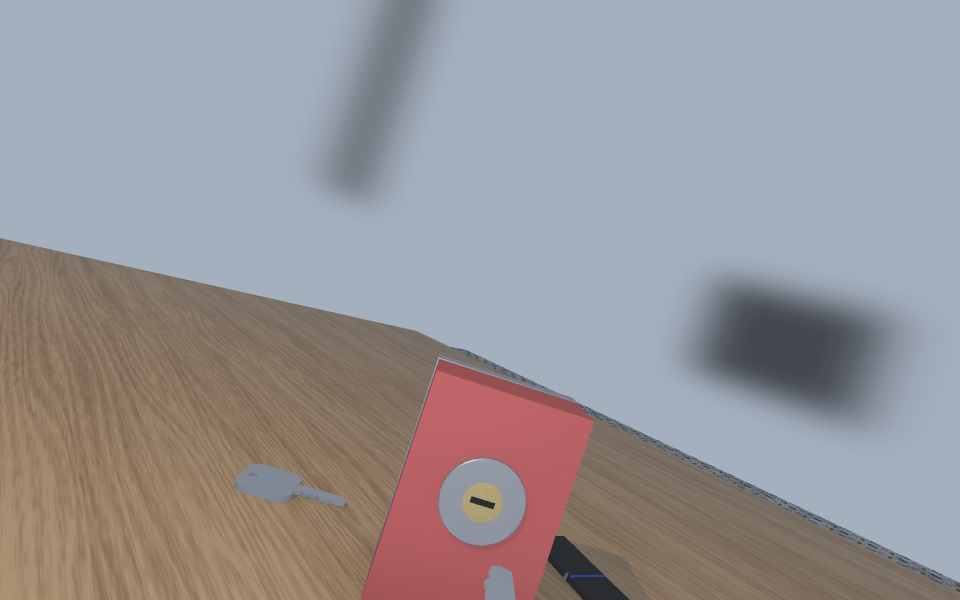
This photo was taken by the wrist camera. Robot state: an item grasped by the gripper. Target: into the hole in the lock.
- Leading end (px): (495, 569)
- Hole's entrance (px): (482, 502)
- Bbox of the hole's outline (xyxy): [469, 496, 495, 509]
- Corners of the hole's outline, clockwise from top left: (471, 496), (495, 503), (493, 509), (469, 502)
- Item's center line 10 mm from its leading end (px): (497, 590)
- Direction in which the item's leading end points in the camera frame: [-0.01, -0.02, 1.00]
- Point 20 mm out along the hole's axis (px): (486, 530)
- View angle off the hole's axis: 25°
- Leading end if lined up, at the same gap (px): (489, 558)
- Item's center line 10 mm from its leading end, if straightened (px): (499, 590)
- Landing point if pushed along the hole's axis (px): (487, 510)
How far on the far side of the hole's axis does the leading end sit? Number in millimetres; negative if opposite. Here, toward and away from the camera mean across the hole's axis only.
3.2
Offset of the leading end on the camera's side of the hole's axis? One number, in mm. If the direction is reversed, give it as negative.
-3.2
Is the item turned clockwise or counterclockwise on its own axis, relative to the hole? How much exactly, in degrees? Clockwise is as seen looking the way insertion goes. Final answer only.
Counterclockwise, 17°
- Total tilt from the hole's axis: 2°
